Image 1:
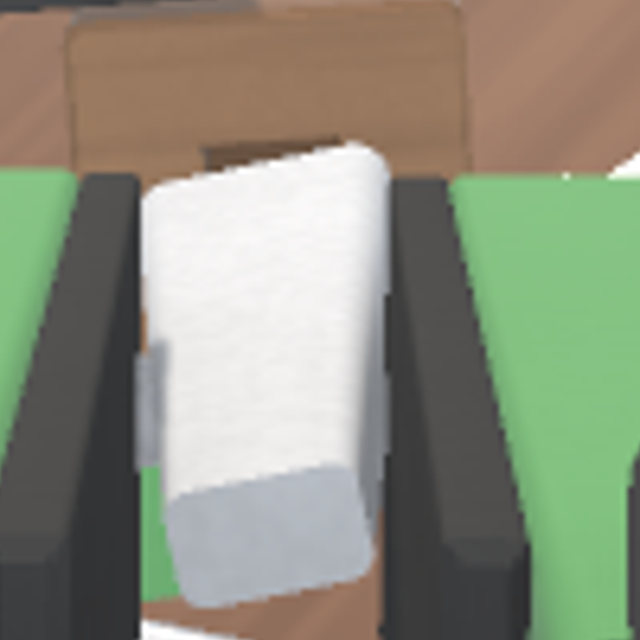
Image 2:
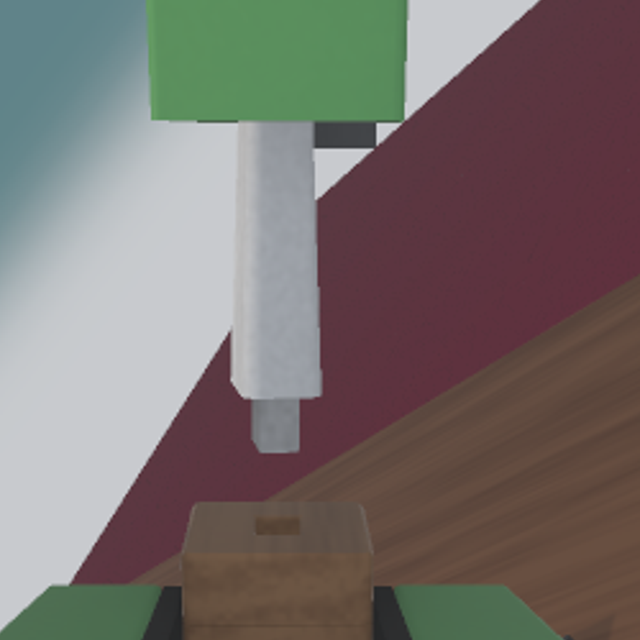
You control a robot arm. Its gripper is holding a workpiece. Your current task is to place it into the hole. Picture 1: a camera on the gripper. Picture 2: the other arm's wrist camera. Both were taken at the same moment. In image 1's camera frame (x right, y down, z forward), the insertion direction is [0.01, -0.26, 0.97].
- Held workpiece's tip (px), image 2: x=275, y=446
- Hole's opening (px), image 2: x=277, y=525
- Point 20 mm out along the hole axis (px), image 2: x=277, y=274
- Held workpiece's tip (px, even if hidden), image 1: x=272, y=215
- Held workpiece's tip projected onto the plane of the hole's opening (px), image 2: x=275, y=525
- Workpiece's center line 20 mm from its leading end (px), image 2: x=274, y=184
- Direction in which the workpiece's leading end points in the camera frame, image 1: [0.01, -0.26, 0.97]
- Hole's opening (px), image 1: x=273, y=187
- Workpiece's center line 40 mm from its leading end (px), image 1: x=269, y=502
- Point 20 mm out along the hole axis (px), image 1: x=272, y=297
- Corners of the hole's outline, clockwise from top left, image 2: x=255, y=516, x=300, y=516, x=301, y=535, x=253, y=535
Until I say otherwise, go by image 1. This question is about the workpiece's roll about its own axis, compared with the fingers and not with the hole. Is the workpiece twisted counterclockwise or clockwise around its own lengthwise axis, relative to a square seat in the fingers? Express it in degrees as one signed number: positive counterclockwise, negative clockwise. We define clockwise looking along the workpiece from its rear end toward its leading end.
13
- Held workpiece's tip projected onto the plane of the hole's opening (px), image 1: x=273, y=182
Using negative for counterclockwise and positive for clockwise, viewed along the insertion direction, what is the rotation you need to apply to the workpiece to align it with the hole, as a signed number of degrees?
+8°
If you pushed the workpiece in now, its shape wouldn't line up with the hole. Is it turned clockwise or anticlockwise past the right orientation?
It's turned anticlockwise past it.
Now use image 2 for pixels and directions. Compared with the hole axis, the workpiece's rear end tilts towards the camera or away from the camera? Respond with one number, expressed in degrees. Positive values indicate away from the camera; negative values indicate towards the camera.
0
